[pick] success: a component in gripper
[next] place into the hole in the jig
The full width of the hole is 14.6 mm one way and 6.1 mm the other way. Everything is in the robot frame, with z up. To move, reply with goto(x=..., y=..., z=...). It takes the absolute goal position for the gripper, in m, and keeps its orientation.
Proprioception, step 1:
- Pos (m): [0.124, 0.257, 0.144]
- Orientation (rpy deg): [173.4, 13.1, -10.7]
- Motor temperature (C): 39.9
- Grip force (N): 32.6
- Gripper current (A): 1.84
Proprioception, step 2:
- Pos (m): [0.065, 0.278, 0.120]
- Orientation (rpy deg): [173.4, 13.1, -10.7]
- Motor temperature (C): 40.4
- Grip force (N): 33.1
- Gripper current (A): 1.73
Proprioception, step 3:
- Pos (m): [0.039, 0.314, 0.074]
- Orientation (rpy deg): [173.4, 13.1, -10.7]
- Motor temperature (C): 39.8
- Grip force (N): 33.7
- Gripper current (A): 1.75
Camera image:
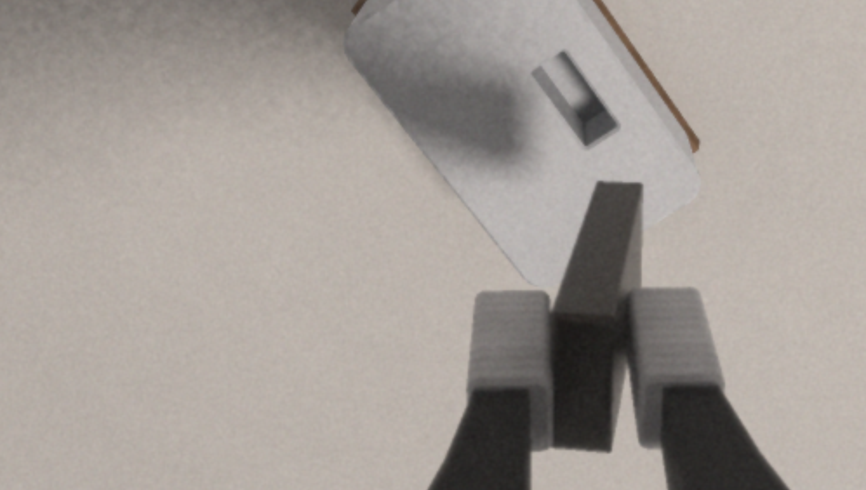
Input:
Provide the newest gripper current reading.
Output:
1.75 A
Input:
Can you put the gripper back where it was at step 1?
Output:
goto(x=0.124, y=0.257, z=0.144)
